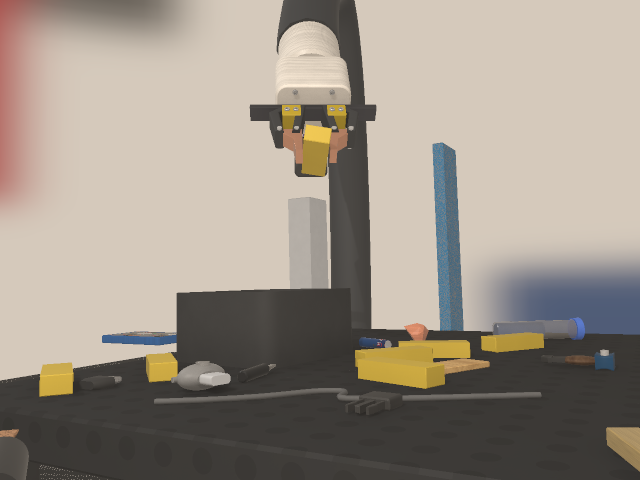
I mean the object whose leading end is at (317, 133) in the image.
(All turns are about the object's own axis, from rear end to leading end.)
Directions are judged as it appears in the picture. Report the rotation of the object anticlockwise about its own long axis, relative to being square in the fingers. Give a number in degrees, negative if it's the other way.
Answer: -10
